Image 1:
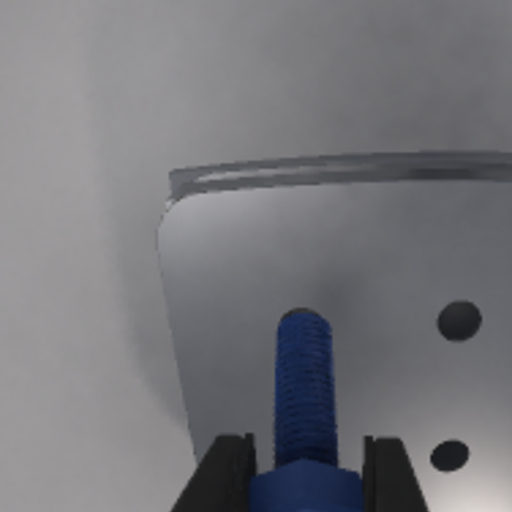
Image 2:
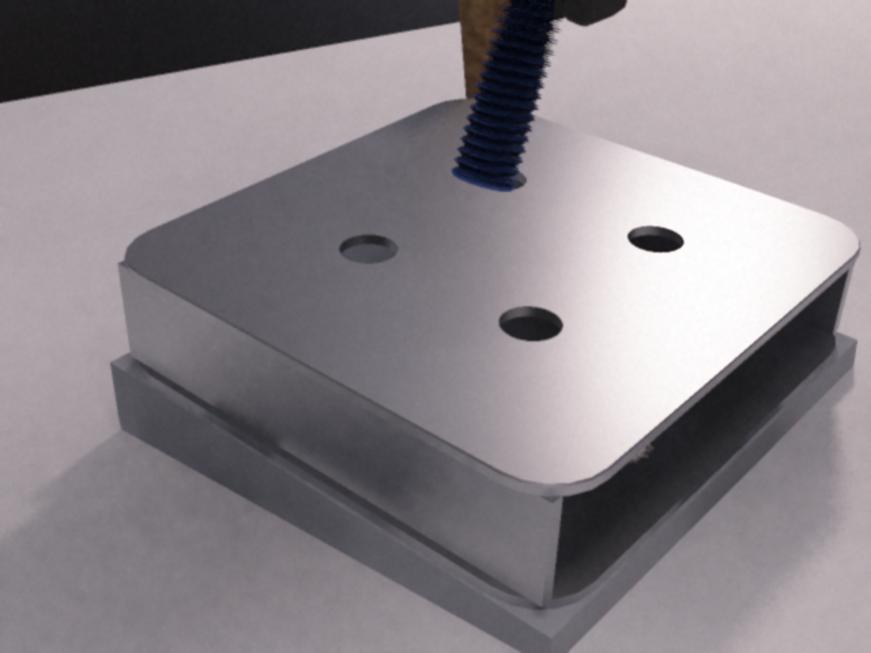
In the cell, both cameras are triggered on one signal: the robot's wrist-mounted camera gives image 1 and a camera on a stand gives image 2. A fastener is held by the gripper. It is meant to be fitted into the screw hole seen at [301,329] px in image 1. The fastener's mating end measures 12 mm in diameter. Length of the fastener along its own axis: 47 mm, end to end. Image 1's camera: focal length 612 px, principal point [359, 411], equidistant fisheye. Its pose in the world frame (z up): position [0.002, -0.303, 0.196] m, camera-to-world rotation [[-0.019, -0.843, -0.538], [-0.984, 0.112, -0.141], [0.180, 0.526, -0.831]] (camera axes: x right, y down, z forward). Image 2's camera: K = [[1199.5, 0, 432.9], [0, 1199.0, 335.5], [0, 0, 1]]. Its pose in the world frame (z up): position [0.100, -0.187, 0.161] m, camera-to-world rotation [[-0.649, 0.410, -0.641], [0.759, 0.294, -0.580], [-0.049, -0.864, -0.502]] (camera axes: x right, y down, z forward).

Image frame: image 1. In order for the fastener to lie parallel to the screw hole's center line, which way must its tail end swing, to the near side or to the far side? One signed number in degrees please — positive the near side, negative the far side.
+20.6
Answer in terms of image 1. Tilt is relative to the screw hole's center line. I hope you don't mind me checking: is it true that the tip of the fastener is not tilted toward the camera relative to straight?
No
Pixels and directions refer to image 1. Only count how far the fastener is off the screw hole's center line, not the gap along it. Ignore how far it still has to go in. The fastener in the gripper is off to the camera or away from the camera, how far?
To the camera, 16.7 mm.
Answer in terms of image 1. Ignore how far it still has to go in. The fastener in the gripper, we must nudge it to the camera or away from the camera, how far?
Away from the camera, 16.7 mm.
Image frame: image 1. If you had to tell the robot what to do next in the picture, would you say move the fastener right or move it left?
I'd say move it left.
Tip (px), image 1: [304, 331]
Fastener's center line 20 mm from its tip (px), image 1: [305, 405]
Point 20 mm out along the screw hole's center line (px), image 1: [301, 362]
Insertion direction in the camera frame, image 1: [-0.09, -0.53, 0.84]
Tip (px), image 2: [482, 181]
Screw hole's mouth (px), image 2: [530, 323]
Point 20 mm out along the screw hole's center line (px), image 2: [537, 236]
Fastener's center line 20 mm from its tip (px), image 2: [514, 71]
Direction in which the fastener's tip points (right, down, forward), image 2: [-0.26, 0.92, 0.30]
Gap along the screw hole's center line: 37.2 mm
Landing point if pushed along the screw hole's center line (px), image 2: [473, 354]
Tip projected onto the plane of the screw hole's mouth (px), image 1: [303, 273]
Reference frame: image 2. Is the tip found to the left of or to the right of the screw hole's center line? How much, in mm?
10.9 mm left
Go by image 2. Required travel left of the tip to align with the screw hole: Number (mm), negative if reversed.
-10.9
